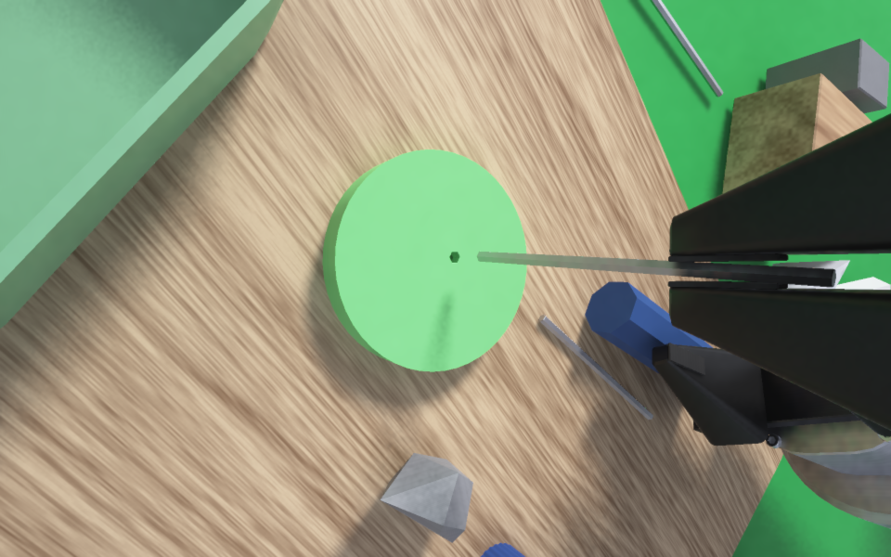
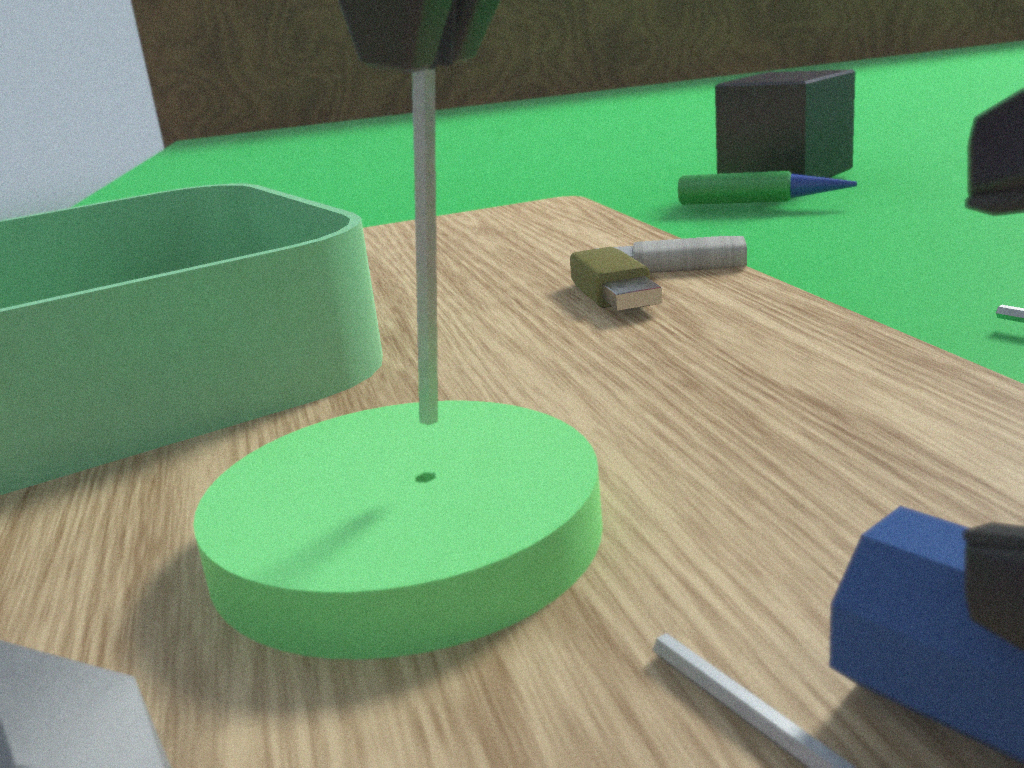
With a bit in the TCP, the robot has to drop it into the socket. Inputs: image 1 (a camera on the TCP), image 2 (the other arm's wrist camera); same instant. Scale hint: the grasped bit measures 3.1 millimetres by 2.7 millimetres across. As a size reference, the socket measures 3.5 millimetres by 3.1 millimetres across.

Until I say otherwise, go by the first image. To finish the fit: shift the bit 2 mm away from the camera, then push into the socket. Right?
Not yet. That move goes the wrong way. Swing the bit's rear end 3.9° up in the image and 9.1° towards the camera, pivoting on its leading end. Shift the bit 2 mm towards the camera. Then push it straight in.
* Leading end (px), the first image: (480, 256)
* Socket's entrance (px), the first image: (454, 257)
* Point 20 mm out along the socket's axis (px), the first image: (498, 255)
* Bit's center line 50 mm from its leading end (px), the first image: (667, 267)
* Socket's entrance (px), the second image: (425, 477)
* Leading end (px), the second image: (428, 420)
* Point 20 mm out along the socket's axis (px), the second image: (406, 355)
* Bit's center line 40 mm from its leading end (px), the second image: (424, 154)
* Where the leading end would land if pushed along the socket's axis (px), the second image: (436, 478)
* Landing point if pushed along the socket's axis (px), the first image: (460, 257)
